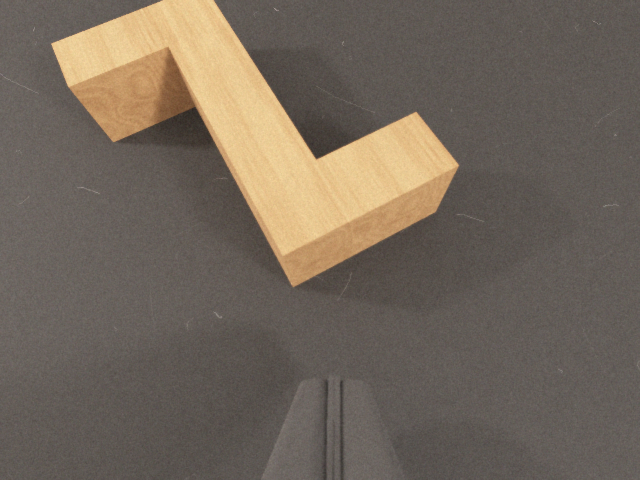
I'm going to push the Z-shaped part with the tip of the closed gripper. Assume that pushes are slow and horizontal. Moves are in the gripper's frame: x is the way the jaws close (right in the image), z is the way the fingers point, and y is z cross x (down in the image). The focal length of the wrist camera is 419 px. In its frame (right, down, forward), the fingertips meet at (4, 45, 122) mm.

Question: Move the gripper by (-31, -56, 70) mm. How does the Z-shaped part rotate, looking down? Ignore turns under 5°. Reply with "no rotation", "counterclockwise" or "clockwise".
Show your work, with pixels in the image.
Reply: The push goes from (334, 394) to (252, 139).
In the image, it goes mostly up.
The center of mass is at (246, 129). Projected to the push's height, it's at (243, 118).
The push's line passes through the center of mass.
Pushing up, through the center of mass, slides it with almost no turn.
Answer: no rotation
